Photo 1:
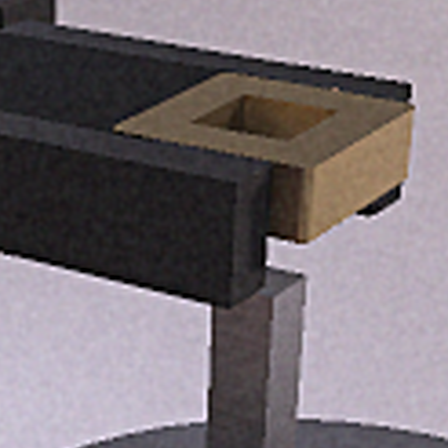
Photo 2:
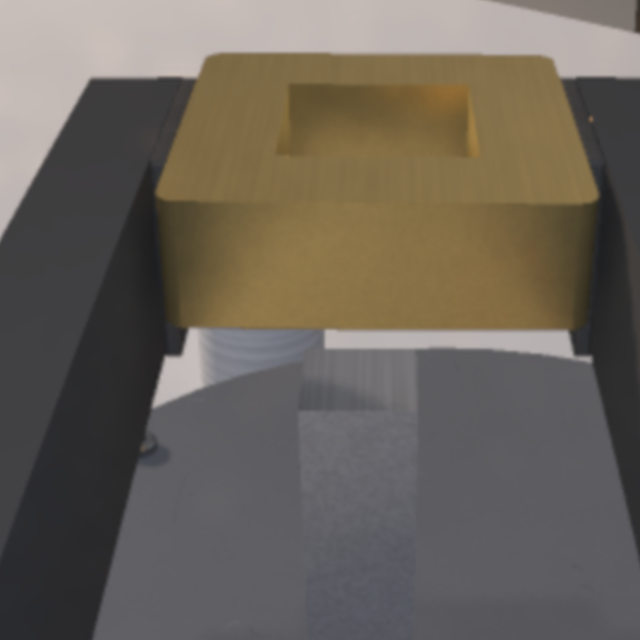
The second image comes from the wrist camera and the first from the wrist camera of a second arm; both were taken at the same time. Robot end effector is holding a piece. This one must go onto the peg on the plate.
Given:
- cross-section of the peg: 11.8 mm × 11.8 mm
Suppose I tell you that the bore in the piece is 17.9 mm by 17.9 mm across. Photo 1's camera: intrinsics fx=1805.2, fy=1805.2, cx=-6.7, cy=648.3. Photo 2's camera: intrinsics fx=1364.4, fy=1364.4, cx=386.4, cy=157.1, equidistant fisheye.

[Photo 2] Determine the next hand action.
It's lined up and straight, so push it straight on.

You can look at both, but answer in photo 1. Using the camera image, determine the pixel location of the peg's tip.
(260, 279)

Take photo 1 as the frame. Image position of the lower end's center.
(261, 189)

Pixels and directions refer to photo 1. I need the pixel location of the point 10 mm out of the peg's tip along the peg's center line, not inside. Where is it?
(263, 223)

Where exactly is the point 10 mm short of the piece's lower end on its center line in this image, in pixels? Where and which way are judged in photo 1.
(264, 130)

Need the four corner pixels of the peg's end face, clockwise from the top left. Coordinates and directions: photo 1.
(213, 283), (247, 261), (307, 275), (273, 297)

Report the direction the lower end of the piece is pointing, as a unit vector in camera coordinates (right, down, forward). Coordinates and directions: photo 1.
[0.03, 0.83, 0.56]

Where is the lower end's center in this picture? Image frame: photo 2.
(377, 235)

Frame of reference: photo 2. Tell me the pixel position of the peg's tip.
(359, 378)

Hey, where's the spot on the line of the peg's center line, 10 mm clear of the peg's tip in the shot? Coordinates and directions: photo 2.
(358, 293)

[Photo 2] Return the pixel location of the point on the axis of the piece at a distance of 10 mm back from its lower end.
(378, 139)

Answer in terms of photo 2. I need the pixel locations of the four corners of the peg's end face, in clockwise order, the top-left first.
(304, 348), (415, 348), (418, 411), (298, 410)

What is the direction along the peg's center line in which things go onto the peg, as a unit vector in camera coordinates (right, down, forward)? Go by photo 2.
[0.00, 0.92, 0.40]

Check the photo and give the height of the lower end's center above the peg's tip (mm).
16.4 mm

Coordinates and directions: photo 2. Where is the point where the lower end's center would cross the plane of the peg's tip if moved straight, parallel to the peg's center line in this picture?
(377, 377)

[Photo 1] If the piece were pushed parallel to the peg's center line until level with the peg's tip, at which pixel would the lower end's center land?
(255, 283)
